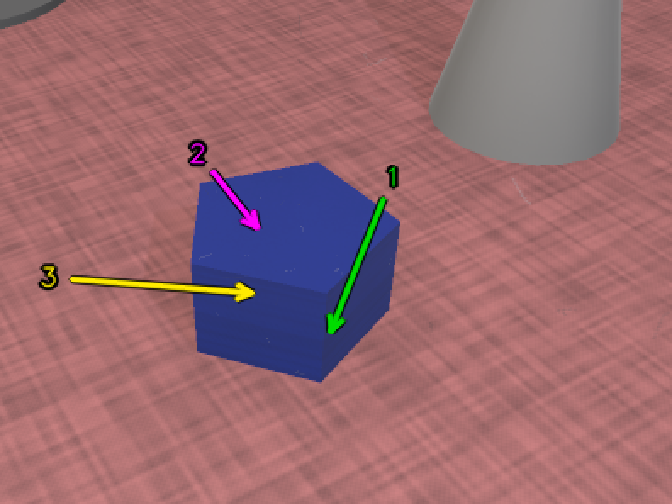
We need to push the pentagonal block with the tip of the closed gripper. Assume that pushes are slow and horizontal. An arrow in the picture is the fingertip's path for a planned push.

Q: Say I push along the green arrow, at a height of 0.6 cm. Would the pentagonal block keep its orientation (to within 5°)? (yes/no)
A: no
